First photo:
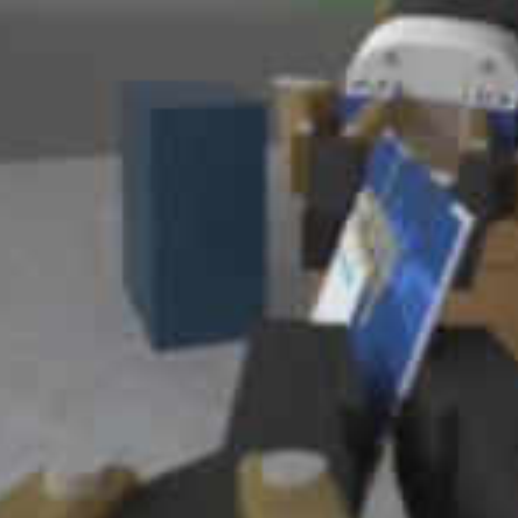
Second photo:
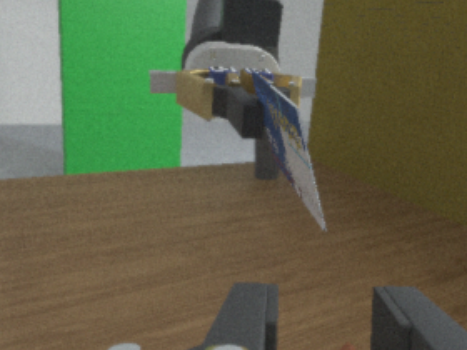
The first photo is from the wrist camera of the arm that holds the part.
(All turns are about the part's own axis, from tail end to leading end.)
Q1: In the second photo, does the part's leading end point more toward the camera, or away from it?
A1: toward
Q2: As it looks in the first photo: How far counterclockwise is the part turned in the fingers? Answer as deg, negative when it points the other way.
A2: -18
